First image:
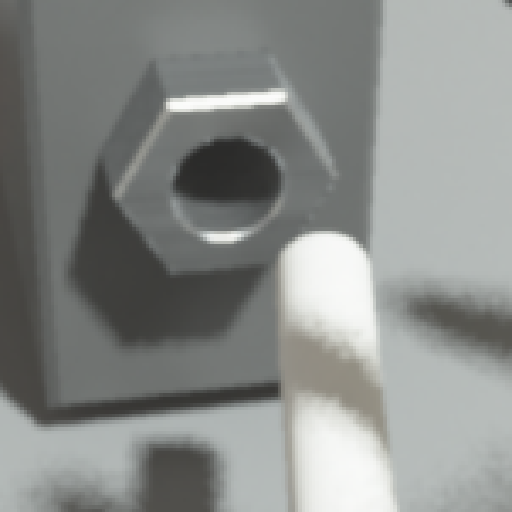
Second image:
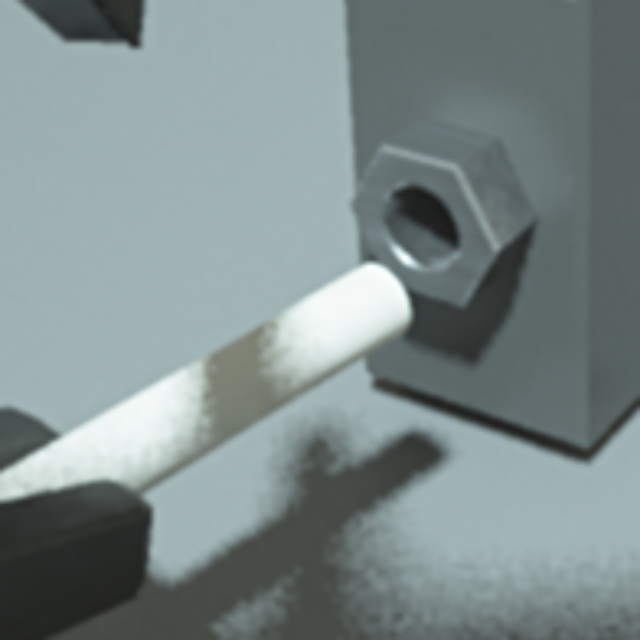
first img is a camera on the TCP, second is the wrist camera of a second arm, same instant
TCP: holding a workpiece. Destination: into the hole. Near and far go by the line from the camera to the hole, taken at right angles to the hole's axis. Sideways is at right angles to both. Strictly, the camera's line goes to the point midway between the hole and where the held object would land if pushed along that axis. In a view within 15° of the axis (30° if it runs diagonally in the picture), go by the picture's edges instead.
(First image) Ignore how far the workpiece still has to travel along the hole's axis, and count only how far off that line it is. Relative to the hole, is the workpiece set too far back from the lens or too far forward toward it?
Too far back from the lens, 1.7 mm.

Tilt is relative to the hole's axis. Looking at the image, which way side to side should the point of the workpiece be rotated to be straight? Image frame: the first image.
Left

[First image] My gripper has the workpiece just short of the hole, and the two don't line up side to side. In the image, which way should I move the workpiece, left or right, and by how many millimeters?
Left, 4.6 mm

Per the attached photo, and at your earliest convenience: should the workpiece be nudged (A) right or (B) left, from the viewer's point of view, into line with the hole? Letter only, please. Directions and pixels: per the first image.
B

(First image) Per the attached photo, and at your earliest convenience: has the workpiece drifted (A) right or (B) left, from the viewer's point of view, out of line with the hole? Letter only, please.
A
